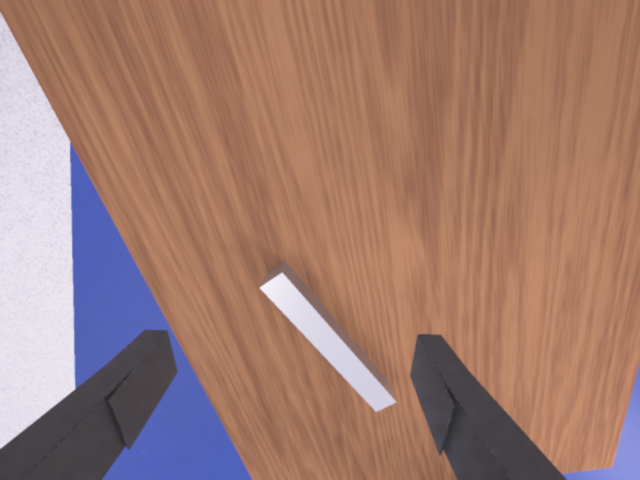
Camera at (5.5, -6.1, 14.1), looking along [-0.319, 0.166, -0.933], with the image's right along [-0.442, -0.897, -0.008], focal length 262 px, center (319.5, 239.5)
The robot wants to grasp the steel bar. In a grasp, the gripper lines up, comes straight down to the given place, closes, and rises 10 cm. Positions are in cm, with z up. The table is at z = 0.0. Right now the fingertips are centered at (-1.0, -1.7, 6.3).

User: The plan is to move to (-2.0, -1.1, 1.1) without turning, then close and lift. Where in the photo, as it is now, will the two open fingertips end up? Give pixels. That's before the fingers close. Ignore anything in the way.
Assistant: (223, 300) and (381, 303)

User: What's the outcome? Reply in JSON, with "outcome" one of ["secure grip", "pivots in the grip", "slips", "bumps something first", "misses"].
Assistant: {"outcome": "secure grip"}

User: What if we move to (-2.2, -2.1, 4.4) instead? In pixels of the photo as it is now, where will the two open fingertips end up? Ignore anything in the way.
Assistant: (218, 337) and (417, 340)
